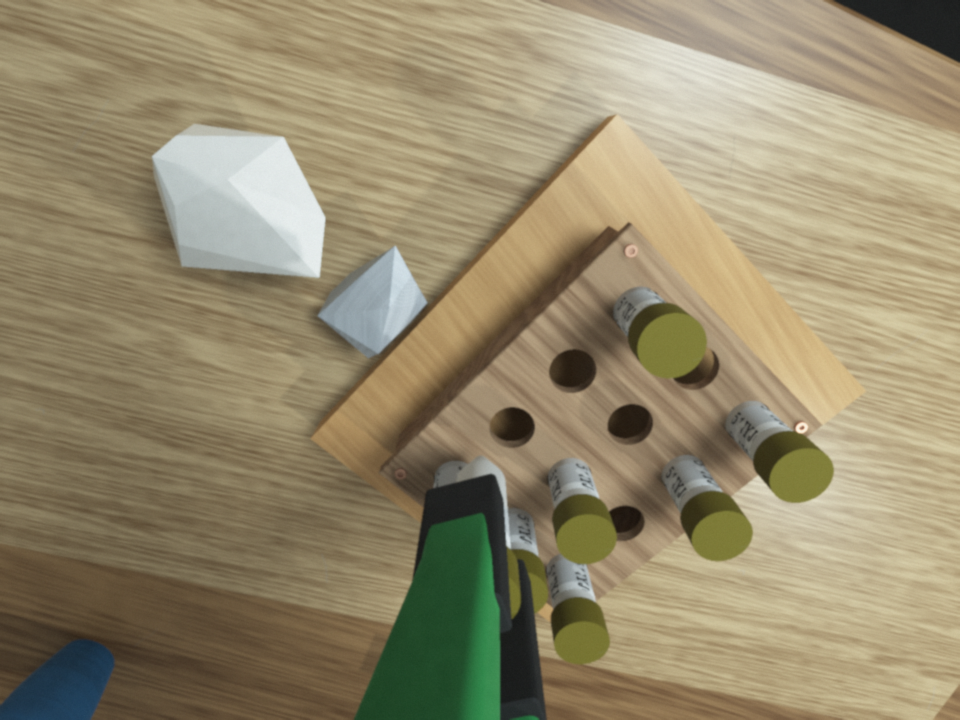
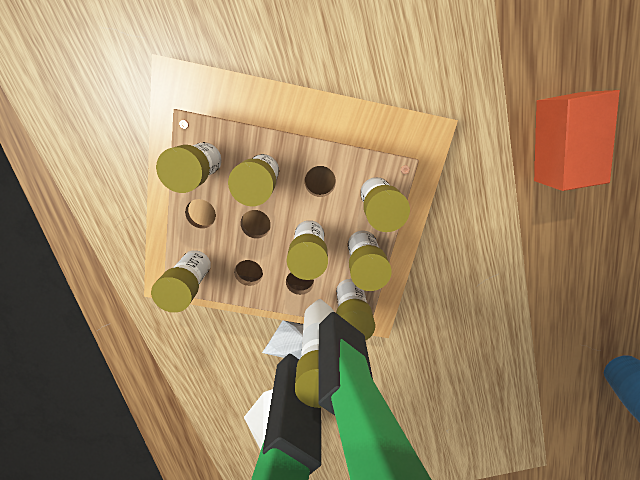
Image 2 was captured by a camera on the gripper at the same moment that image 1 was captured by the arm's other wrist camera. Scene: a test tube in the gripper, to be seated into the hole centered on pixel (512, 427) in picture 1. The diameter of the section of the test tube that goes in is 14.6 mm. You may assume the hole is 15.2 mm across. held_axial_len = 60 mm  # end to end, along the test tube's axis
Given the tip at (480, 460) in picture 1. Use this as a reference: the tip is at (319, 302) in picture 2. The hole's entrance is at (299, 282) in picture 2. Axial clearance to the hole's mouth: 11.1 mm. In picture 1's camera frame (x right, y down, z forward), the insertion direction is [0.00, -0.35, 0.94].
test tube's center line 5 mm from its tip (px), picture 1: (480, 468)
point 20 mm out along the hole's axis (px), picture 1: (515, 458)
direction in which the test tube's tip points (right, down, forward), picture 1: [0.00, -0.35, 0.94]
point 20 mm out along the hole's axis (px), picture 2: (297, 301)
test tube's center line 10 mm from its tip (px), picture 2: (319, 312)
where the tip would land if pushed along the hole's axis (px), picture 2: (319, 291)
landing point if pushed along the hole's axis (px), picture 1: (480, 443)
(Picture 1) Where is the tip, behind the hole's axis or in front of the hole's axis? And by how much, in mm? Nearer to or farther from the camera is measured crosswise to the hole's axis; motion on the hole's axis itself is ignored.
5 mm behind
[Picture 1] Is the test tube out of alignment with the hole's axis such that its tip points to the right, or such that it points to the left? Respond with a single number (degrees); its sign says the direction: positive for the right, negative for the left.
0
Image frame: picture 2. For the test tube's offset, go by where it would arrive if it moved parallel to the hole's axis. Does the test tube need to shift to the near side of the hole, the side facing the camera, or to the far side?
near
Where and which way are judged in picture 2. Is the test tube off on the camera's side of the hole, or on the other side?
the other side
